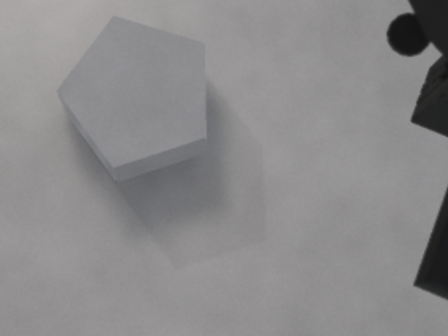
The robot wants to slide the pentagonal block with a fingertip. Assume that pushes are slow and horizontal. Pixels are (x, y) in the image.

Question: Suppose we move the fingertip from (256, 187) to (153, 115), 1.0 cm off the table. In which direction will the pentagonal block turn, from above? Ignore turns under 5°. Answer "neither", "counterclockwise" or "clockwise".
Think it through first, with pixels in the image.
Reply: In the image, it goes mostly left.
The center of mass is at (139, 101).
The push's line passes through the center of mass.
Pushing left, through the center of mass, slides it with almost no turn.
Answer: neither
